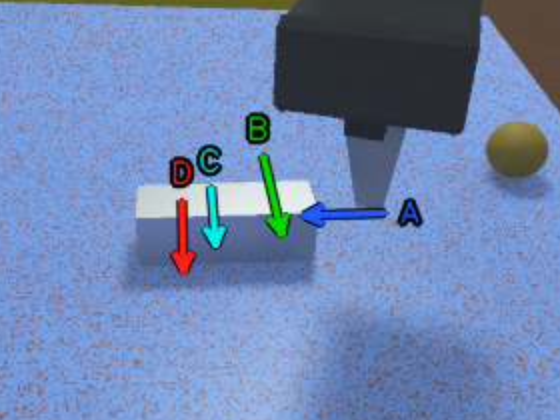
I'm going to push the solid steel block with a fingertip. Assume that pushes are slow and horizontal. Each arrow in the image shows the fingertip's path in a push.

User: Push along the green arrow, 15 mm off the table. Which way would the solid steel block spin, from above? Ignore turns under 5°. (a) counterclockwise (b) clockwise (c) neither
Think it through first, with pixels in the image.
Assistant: The push goes from [263, 157] to [281, 233].
In the image, it goes mostly down.
The center of mass is at [225, 222].
The push's line passes right of the center of mass.
Pushing down, right of the center of mass, turns it clockwise.
Answer: b
